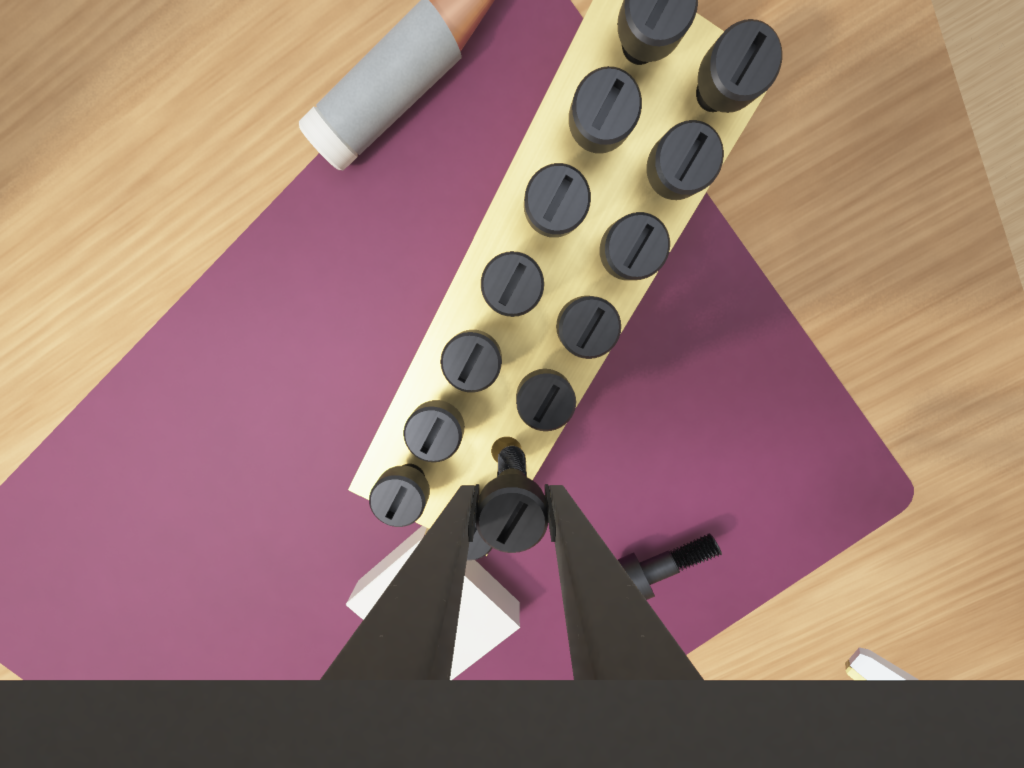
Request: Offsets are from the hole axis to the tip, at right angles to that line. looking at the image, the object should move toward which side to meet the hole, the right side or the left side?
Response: the left side
